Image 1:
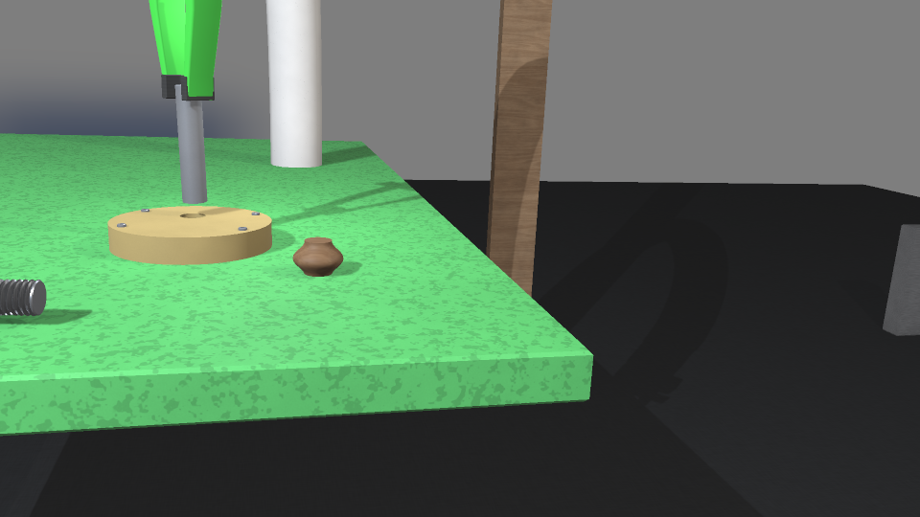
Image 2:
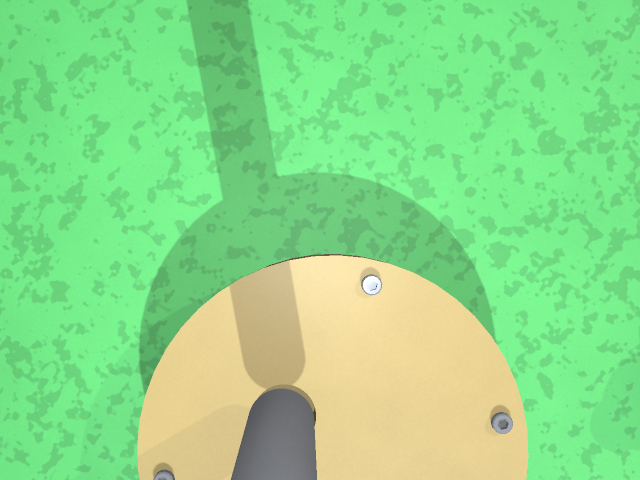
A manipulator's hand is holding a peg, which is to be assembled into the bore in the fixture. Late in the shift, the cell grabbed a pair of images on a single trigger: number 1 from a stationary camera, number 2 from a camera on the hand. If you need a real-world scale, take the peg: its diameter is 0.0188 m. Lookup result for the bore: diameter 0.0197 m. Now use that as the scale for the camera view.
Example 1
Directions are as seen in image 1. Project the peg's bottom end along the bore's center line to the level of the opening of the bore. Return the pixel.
[195, 215]

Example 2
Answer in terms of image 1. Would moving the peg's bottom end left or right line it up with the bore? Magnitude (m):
0.0019 m left

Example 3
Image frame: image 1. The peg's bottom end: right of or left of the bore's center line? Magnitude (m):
0.0019 m right

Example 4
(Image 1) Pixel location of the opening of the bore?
[192, 215]

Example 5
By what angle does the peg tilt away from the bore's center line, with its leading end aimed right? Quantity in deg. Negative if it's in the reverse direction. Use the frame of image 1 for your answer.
1.4

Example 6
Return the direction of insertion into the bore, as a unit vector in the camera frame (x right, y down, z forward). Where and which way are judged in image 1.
[-0.05, 0.97, 0.24]

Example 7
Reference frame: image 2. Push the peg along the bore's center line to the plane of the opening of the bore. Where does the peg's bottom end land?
[283, 408]

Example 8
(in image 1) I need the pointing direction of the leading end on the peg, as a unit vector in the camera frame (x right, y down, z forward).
[-0.04, 0.96, 0.29]

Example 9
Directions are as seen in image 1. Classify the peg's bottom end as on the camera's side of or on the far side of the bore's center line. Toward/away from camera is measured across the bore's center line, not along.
Far side

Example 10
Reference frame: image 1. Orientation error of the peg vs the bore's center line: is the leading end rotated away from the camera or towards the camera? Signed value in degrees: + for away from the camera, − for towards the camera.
2.7

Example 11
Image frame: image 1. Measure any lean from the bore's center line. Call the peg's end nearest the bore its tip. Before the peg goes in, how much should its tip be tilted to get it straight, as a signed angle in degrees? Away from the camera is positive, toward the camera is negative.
-2.7°

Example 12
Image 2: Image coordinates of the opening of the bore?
[284, 416]

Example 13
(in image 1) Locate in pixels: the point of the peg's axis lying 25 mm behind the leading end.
[193, 170]

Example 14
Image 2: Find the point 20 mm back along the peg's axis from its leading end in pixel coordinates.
[277, 451]

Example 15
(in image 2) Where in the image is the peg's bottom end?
[281, 421]

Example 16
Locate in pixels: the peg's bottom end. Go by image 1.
[195, 201]

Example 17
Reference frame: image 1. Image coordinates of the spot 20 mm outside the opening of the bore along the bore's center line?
[192, 190]

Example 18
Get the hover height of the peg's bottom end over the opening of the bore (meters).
0.0114

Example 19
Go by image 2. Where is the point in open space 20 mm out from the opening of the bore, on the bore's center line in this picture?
[279, 440]
